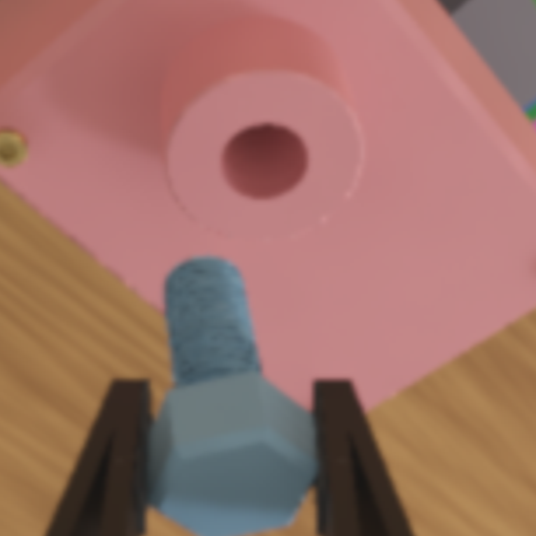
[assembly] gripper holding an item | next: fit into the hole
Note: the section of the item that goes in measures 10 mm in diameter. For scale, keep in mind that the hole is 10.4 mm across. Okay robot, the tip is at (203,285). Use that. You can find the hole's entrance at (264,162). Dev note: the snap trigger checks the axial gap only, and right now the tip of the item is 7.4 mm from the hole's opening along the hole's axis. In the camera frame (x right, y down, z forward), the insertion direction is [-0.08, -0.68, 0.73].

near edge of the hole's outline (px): (261,123)
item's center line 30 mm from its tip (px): (234,479)
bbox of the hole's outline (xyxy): [220, 123, 309, 199]
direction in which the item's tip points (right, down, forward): [-0.13, -0.70, 0.70]
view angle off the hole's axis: 33 deg
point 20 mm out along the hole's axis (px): (282,268)
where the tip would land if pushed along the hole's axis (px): (199,247)
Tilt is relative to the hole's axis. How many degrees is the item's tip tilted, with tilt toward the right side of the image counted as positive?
-3°
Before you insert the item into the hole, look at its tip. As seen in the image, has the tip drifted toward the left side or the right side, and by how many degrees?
The left side, 3 degrees
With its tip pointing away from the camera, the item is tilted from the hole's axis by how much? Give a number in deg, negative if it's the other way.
-2
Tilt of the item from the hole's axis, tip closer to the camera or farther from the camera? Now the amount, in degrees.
closer, 2 deg
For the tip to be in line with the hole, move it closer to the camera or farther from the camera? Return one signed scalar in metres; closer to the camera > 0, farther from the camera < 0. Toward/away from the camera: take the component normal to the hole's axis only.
0.011
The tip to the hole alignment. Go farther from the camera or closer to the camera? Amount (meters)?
closer, 0.011 m
